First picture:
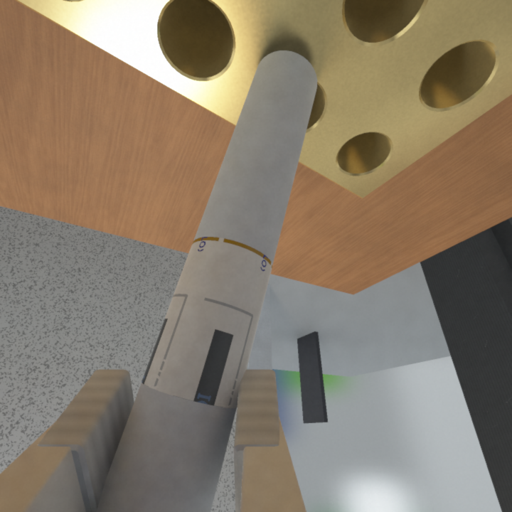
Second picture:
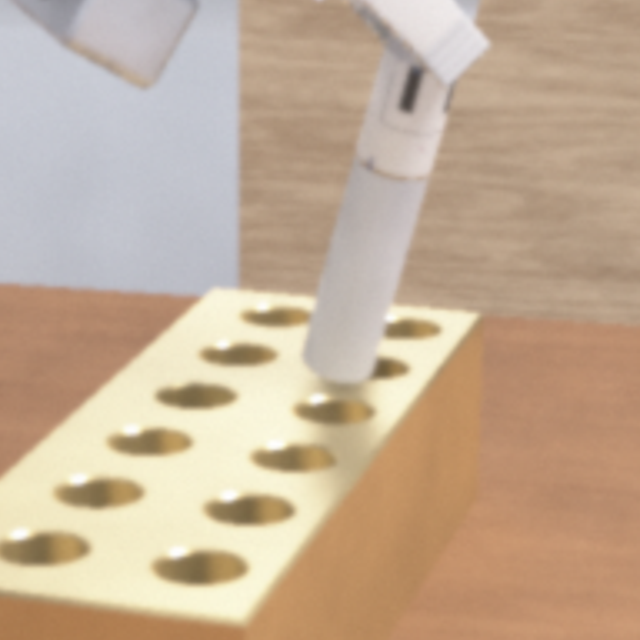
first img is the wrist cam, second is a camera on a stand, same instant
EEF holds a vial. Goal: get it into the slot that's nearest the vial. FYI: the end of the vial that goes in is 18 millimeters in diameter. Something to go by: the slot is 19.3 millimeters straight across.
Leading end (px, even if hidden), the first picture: (286, 80)
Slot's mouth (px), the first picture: (294, 108)
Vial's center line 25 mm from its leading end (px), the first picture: (266, 147)
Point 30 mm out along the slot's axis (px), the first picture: (302, 175)
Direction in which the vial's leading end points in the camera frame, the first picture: [0.25, -0.90, 0.36]
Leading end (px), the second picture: (335, 365)
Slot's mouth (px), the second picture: (370, 367)
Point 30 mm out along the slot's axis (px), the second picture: (372, 250)
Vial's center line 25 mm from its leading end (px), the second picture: (360, 277)
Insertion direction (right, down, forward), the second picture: [-0.02, 0.94, 0.33]
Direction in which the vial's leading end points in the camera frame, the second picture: [-0.25, 0.84, 0.49]
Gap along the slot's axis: 2.5 mm
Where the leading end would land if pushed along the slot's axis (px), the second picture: (335, 375)
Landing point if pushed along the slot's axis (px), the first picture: (286, 75)
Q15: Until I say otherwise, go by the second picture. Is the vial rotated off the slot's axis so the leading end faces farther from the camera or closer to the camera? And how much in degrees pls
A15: 11° farther
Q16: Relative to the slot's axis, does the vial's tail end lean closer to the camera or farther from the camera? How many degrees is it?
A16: 11° closer
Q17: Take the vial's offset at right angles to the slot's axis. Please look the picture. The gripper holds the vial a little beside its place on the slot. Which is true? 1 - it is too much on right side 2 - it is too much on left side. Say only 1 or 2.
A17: 2
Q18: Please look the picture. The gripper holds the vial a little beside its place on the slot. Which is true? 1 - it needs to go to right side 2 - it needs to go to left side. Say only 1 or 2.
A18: 1
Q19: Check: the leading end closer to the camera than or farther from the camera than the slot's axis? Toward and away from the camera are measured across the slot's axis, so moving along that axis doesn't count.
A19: Closer
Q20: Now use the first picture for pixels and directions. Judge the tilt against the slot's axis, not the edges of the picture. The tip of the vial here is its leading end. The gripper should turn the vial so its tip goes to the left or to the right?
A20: So the tip goes to the left.
